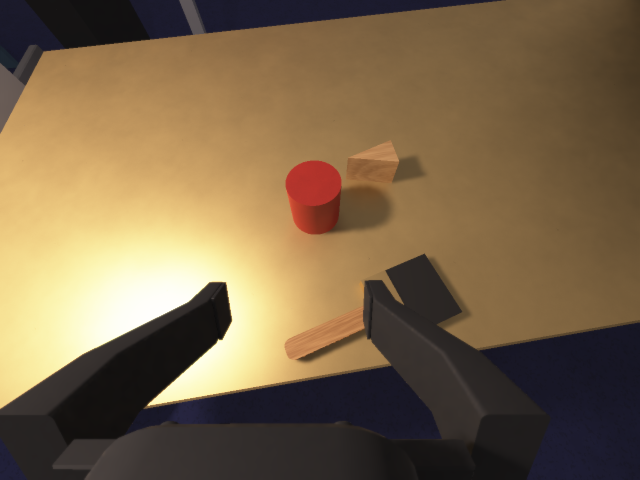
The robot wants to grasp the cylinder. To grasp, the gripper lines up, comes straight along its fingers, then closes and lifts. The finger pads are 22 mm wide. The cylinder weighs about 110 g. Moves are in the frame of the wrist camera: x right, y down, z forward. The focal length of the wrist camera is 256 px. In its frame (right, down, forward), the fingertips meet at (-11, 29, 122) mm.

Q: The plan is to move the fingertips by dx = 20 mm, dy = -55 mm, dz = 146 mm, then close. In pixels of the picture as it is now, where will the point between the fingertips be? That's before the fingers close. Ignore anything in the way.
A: (328, 215)

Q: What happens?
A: A finger hits the cylinder on the way in.

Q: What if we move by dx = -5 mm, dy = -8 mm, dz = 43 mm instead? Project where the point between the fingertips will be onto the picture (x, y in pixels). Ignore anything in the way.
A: (295, 273)

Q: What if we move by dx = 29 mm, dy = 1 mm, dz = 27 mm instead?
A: (350, 291)
